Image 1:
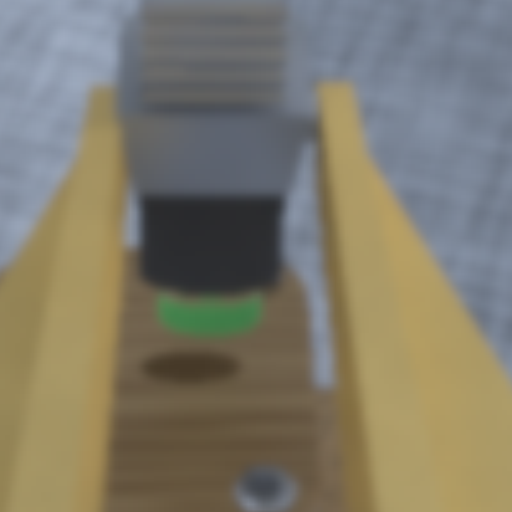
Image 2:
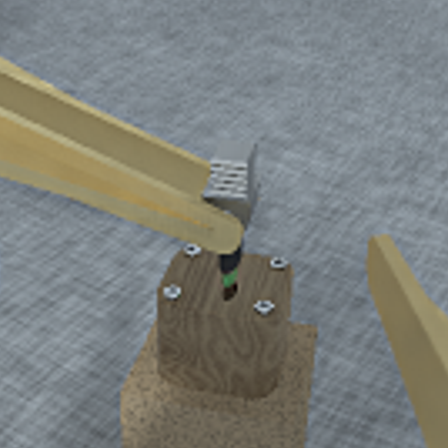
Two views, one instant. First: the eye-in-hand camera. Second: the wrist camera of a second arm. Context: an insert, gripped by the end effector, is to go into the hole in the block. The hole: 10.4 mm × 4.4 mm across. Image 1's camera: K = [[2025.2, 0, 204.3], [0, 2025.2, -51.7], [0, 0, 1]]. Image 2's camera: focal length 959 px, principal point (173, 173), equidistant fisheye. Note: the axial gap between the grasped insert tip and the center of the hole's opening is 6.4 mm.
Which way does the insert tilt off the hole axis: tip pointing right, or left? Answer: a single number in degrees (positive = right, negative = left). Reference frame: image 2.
0
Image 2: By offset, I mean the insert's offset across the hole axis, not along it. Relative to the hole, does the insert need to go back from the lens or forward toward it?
Back from the lens, 1.9 mm.
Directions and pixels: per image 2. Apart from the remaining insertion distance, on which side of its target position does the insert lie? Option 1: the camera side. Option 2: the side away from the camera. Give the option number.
1
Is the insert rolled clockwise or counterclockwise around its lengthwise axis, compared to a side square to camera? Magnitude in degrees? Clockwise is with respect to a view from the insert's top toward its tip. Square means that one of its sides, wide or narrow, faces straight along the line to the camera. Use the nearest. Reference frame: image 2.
Unclear from this view: somewhere between 26° clockwise and 15° counterclockwise. A closer look or another angle would help.
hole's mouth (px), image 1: (191, 366)
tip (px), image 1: (209, 320)
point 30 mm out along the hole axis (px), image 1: (188, 142)
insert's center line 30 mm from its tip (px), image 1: (213, 86)
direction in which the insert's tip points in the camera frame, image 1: [-0.01, 0.81, 0.59]
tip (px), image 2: (229, 277)
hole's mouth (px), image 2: (229, 290)
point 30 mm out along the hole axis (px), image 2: (232, 207)
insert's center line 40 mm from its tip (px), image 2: (233, 161)
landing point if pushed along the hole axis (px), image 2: (228, 294)
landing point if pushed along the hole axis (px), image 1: (209, 365)
